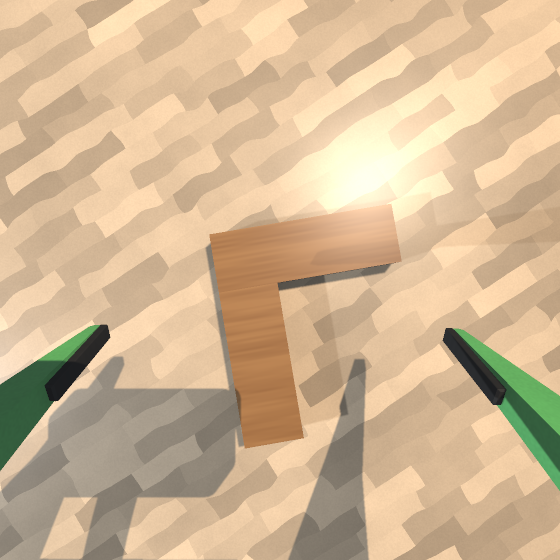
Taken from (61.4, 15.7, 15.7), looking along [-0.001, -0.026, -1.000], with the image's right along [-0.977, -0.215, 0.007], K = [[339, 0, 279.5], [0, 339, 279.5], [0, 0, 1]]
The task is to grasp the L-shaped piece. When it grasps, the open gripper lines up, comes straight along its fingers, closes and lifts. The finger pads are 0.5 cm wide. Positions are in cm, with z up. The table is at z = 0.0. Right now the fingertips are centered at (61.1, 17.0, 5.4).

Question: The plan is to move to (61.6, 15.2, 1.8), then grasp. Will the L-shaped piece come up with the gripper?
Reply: No.

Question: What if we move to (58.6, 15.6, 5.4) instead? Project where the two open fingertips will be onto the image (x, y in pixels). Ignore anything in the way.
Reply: (201, 302) and (533, 305)

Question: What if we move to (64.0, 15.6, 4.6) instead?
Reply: (45, 266) and (354, 269)

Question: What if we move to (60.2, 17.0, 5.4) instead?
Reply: (139, 337) and (472, 340)

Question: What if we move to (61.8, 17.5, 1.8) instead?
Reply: (133, 327) and (381, 330)
